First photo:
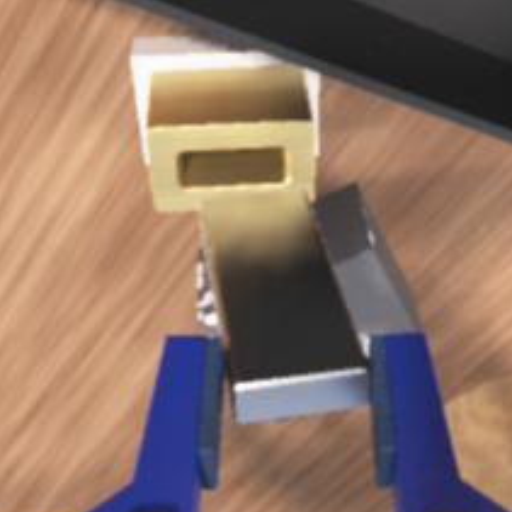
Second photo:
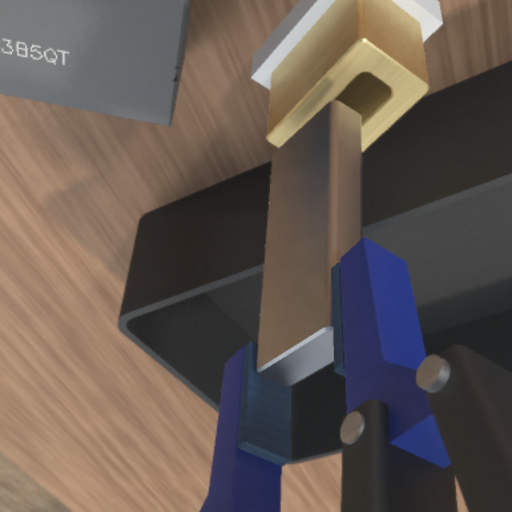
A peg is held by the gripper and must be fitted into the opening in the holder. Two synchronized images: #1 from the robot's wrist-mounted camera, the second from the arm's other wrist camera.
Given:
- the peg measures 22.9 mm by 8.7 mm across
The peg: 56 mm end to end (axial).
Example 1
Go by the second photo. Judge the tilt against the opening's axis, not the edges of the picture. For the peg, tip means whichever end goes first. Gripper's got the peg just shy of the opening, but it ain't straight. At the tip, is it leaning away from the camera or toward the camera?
Toward

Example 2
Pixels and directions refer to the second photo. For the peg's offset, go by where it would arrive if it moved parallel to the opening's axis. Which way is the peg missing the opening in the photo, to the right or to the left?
It's missing it to the left.

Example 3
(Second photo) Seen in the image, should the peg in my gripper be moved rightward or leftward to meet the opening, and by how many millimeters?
Rightward, 6.7 mm
